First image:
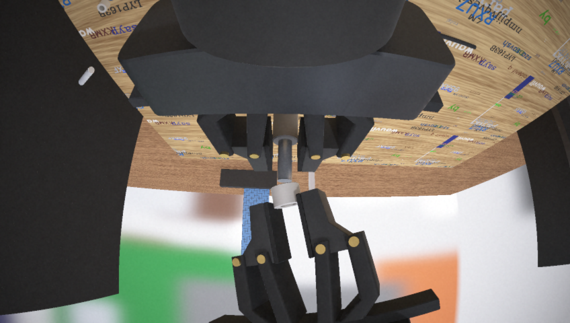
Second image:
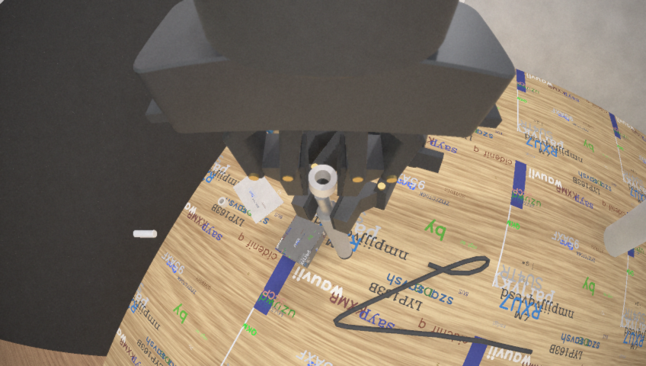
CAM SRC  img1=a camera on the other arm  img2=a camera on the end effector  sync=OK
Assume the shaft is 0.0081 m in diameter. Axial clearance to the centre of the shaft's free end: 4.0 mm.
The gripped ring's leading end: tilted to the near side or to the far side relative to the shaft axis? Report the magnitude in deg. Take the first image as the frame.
0 degrees
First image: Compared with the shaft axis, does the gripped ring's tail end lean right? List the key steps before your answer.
Leading end at (284, 186)
10 mm back along its center line: (288, 204)
If it were straight, that would be at (284, 204)
The difference has a component of 4.0 px right
At about 1.93 px/mm, that's 4.0 / 1.93 = 2.1 mm
Its tail end leans asin(2.1 / 10) = 12° that way, so its leading end points left
Answer: Yes
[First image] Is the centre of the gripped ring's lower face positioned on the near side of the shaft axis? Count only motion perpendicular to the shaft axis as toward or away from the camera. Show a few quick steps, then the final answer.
The first image: leading end at (284, 186), shaft at (284, 180)
The second image: leading end at (322, 185), shaft at (321, 193)
Let g be the gap along the axis, d the offset away from the first image's camera, and s the offset to the right in the first image
s ≈ 0.2 mm
In the first image it looks 2.9 mm out along the axis: 0.97 g + 0.26 d = 2.9
In the second image it looks 4.1 mm out along the axis: 0.49 g - 0.63 d - 0.61 s = 4.1
Solving: g = 4.0 mm, d = -3.6 mm
Answer: Yes
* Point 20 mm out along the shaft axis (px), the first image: (283, 217)
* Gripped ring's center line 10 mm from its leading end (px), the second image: (322, 177)
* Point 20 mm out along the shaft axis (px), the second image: (313, 176)
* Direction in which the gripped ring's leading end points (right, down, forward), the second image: [-0.01, 0.42, 0.91]
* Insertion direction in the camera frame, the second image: [0.18, 0.49, 0.85]
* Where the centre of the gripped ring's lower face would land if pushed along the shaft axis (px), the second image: (323, 188)
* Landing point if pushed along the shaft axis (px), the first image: (284, 179)
